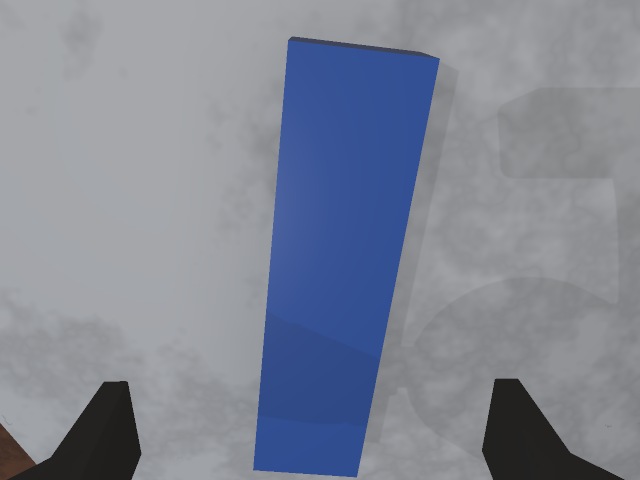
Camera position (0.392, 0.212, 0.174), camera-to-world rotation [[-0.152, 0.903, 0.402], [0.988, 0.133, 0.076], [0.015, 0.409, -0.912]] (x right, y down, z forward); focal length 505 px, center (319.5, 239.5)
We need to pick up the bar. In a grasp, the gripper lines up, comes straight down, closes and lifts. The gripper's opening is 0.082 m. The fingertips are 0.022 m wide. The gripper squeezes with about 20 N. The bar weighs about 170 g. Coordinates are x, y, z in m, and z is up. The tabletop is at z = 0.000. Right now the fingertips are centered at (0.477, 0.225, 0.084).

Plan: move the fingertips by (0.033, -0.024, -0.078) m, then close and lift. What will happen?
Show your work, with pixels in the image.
Open fingertips: (135, 331) and (343, 330)
Their height above the table: 0.006 m
Way in: a finger hits the bar at (347, 388).
Answer: A finger hits the bar on the way in.

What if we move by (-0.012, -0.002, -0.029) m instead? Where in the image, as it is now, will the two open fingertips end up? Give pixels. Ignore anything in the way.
(159, 309) and (458, 307)

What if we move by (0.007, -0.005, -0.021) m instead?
(141, 378) and (438, 376)
